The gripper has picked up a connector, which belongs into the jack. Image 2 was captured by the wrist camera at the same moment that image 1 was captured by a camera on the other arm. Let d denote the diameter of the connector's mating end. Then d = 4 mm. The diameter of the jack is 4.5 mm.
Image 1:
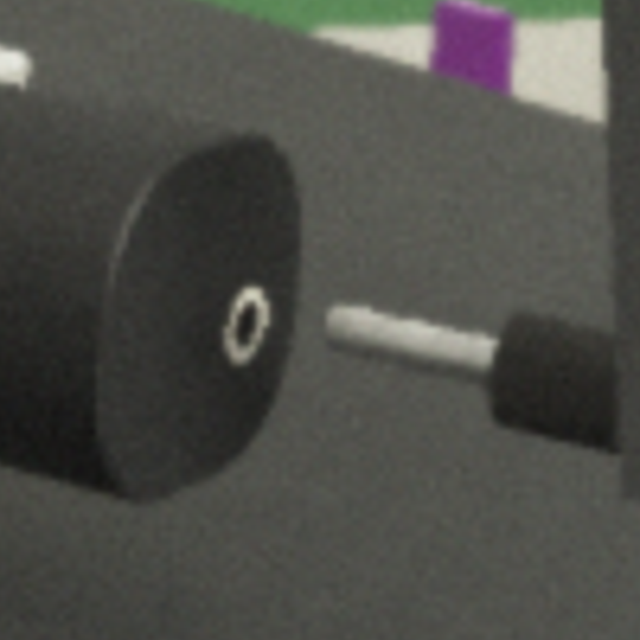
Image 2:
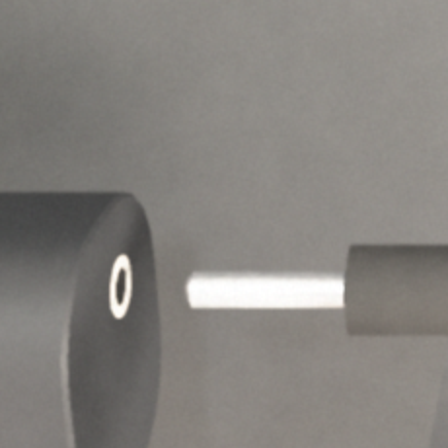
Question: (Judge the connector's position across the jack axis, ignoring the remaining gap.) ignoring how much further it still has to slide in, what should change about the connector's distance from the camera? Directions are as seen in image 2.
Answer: make it farther
